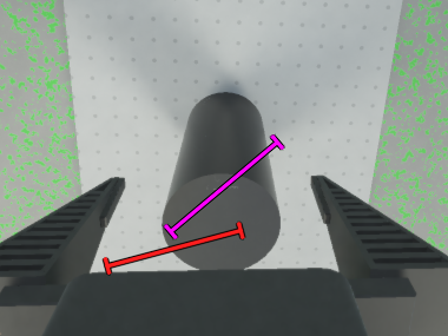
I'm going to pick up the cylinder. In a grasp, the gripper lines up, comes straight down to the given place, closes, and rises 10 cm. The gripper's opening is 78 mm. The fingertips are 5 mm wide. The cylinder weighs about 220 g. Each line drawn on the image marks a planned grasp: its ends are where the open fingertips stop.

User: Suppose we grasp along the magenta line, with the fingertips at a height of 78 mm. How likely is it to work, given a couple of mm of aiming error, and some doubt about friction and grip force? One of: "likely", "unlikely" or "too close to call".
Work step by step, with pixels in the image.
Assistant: Open fingertips: (170, 231) and (277, 142)
Way in: clear.
The fingers overlap it by 27 mm from their tips.
Width at the pads: 54 mm
Once gripped, the pads press on it head-on.
Weight: about 220 g
Center of mass: (223, 165), 3 mm horizontally from the middle of where it's gripped
The pads can hold that.
Answer: likely
